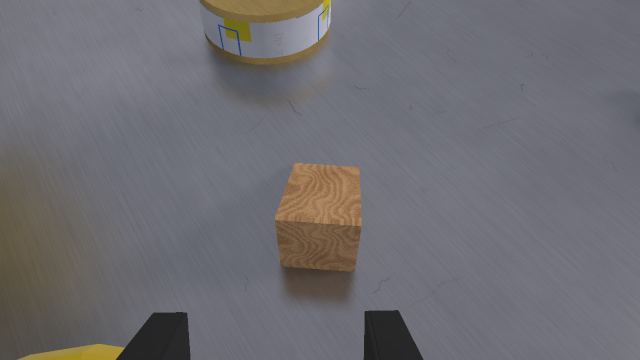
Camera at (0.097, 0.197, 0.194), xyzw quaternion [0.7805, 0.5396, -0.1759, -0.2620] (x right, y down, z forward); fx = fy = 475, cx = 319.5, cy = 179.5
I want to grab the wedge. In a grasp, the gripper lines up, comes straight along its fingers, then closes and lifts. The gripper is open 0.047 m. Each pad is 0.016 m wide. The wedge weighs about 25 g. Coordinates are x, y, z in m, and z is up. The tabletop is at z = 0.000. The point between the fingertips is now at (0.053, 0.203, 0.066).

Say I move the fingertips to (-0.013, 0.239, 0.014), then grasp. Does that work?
Yes.

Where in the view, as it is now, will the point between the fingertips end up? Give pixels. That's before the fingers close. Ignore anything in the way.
(317, 211)
